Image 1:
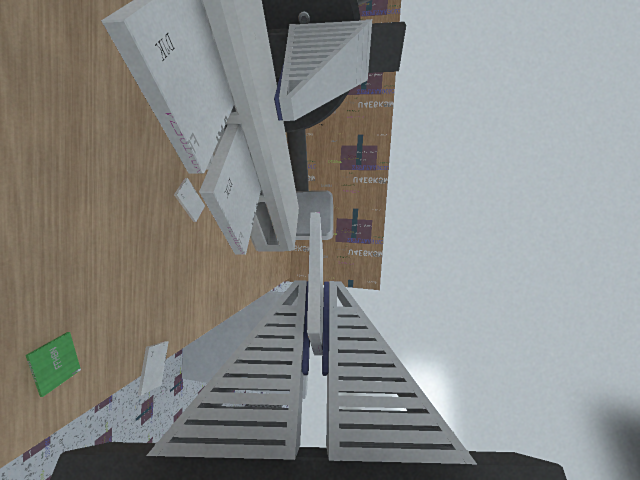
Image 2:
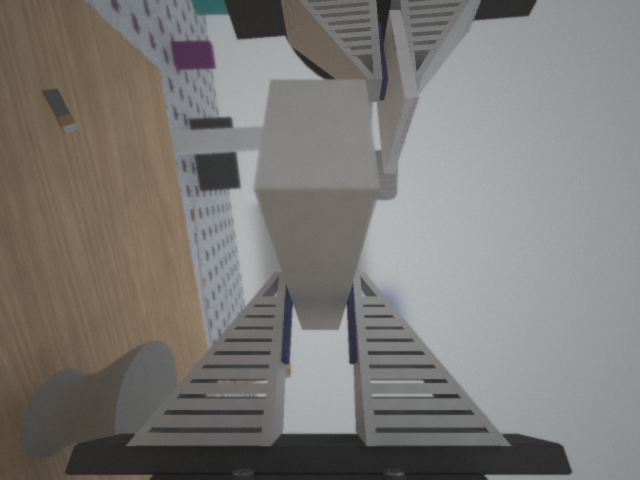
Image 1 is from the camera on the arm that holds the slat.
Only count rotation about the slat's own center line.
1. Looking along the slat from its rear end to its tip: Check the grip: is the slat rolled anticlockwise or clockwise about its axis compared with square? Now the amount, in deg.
anticlockwise, 4°
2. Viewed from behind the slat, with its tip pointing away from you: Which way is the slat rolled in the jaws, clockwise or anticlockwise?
anticlockwise
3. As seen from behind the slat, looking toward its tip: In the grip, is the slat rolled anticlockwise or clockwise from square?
anticlockwise
